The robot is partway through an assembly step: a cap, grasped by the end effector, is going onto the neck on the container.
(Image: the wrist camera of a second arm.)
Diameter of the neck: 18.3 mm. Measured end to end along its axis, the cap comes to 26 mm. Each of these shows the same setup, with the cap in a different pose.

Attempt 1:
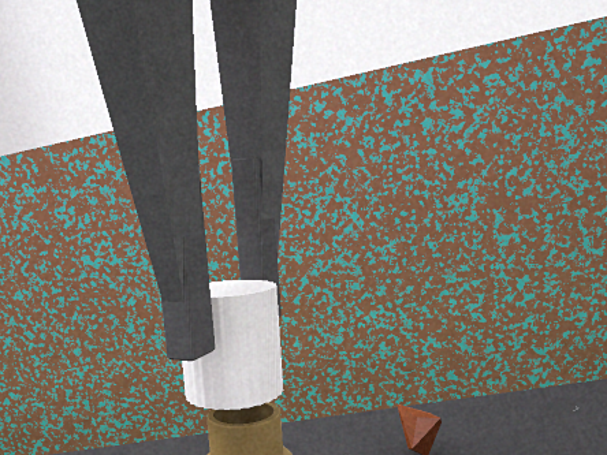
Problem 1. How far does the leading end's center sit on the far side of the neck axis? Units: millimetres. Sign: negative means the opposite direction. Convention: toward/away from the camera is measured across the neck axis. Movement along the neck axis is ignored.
-1
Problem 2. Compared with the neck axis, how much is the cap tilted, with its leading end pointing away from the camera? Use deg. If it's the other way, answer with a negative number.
0
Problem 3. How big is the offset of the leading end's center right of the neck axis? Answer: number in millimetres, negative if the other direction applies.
-2
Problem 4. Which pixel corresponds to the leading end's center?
(234, 392)
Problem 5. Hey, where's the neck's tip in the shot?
(243, 412)
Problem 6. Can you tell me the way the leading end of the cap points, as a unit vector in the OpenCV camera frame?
[0.07, 0.98, 0.19]

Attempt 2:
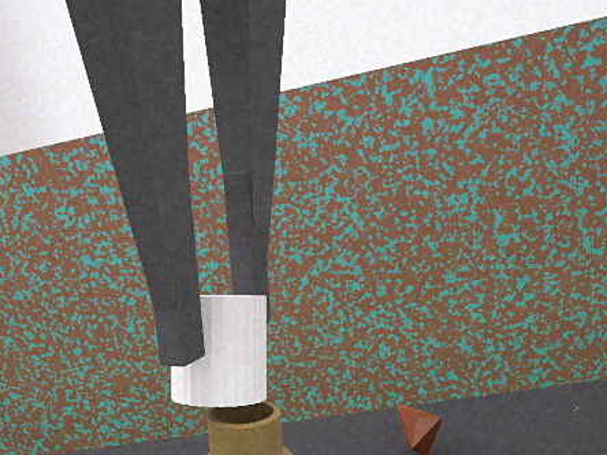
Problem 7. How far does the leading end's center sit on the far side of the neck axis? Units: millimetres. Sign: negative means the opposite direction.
+3
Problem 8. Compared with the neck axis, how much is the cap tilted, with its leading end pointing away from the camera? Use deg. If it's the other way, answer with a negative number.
-9
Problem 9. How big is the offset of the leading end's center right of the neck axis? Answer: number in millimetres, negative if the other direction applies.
-6
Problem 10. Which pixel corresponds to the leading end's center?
(219, 397)
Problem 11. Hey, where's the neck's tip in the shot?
(243, 412)
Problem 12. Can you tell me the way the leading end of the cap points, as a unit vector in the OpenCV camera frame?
[0.00, 1.00, 0.03]

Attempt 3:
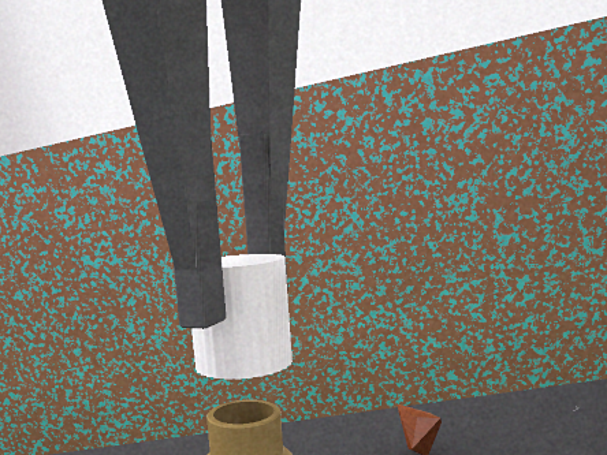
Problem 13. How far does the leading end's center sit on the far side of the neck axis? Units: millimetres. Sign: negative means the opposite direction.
+2
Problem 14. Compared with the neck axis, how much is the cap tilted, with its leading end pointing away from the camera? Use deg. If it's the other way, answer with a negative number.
0
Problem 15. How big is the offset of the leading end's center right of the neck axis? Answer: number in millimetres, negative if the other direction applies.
+1
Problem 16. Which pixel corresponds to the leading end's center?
(244, 363)
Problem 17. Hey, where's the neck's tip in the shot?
(243, 412)
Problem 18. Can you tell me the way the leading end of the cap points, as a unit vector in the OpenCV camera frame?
[0.08, 0.98, 0.18]

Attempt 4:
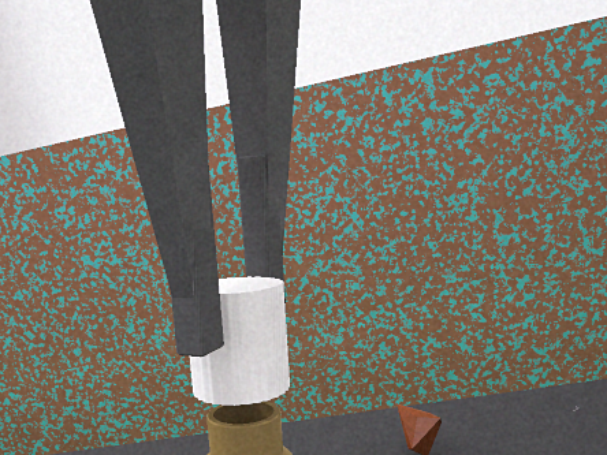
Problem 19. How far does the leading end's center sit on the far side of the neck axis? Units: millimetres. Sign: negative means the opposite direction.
0
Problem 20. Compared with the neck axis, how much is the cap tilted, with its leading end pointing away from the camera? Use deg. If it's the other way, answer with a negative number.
0
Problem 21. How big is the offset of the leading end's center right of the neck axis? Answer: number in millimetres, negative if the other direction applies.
0
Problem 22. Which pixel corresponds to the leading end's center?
(241, 388)
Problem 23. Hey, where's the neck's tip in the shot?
(243, 412)
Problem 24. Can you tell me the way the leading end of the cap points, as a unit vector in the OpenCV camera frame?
[0.08, 0.98, 0.19]

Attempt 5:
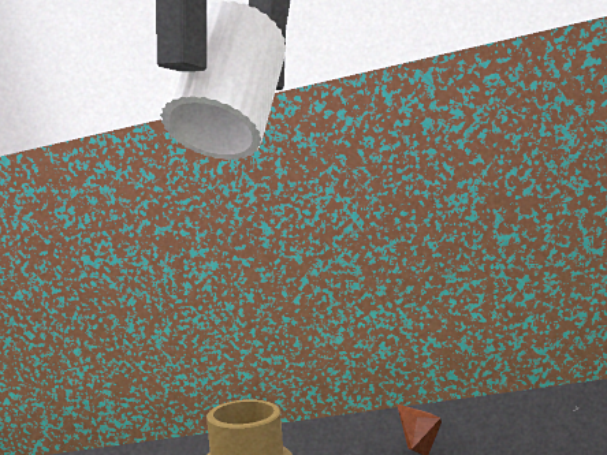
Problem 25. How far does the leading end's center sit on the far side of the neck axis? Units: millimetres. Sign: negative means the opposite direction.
+1
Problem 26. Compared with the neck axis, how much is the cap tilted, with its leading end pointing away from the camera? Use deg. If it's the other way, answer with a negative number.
-28
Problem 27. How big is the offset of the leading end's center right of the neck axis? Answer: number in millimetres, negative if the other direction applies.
-2
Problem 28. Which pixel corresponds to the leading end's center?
(210, 130)
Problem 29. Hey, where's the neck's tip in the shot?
(243, 412)
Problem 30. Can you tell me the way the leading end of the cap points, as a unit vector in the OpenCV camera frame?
[-0.24, 0.93, -0.29]

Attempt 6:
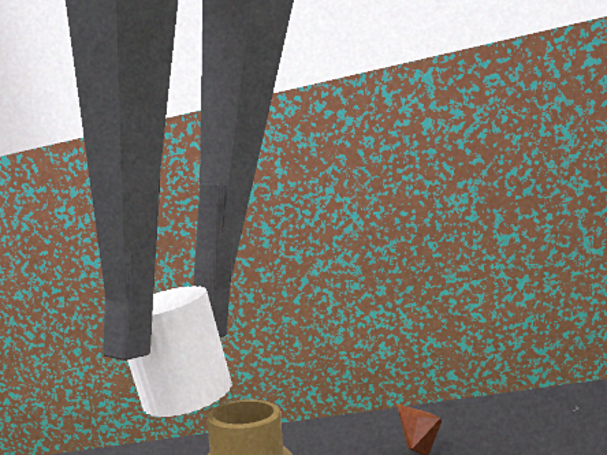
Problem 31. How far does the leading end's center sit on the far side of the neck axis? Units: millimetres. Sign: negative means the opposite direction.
+9
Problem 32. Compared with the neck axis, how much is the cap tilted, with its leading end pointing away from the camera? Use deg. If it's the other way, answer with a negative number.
+3
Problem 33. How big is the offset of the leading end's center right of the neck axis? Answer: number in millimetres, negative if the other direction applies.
-14
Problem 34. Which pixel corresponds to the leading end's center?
(187, 394)
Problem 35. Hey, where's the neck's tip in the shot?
(243, 412)
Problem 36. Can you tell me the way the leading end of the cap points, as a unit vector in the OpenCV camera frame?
[0.24, 0.94, 0.25]
